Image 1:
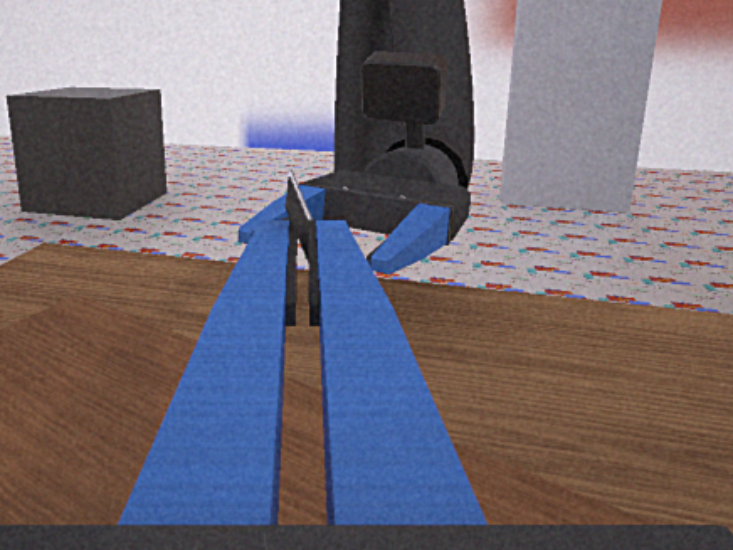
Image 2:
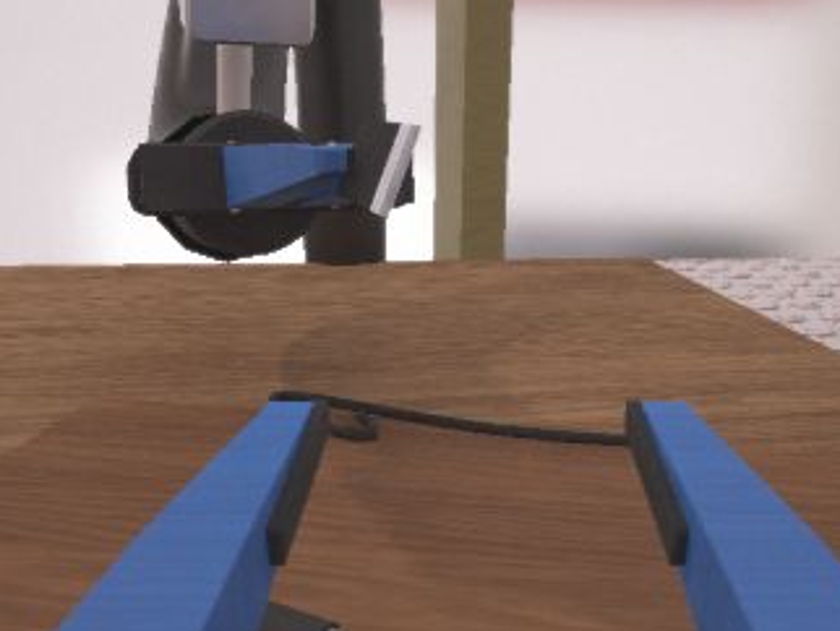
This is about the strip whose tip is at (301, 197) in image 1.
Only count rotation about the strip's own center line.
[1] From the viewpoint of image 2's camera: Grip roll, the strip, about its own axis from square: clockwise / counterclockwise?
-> clockwise
